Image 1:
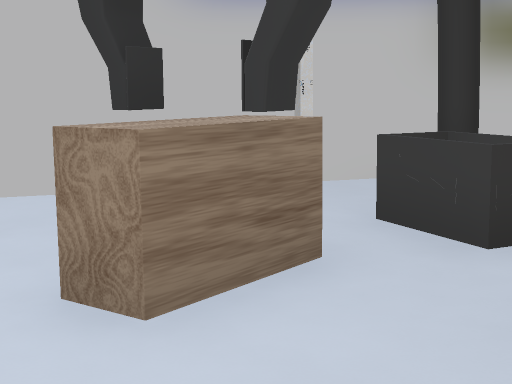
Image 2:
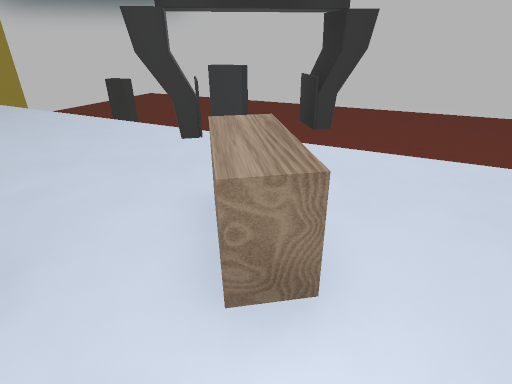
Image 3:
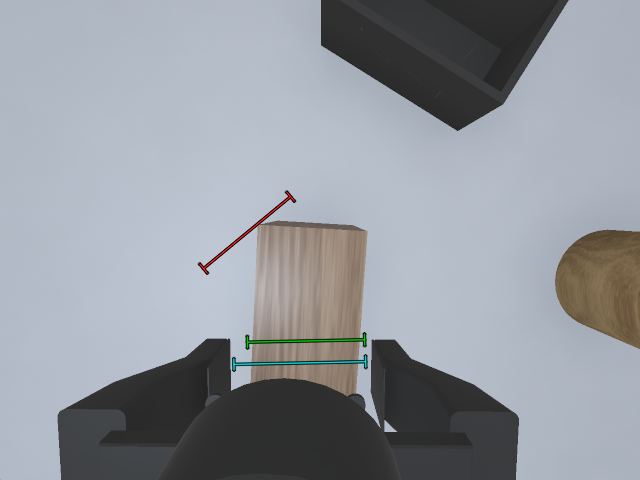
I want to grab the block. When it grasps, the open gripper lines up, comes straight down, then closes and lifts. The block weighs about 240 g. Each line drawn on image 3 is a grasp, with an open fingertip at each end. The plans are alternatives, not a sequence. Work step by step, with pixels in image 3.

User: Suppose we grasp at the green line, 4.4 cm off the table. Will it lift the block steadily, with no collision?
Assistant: Open fingertips: (247, 342) and (364, 339)
Way in: clear.
The fingers overlap it by 2.5 cm from their tips.
Width at the pads: 4.9 cm
Once gripped, the pads press on it about 5° from head-on.
Weight: about 240 g
Center of mass: (307, 334), 0.1 cm horizontally from the middle of where it's gripped
The pads can hold that.
Answer: Yes.

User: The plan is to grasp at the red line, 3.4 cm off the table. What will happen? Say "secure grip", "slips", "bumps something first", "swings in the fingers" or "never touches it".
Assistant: Open fingertips: (203, 268) and (290, 196)
Way in: clear.
The fingers overlap it by 3.4 cm from their tips.
They meet a corner or a slope.
That's too steep for friction to hold.
Answer: slips
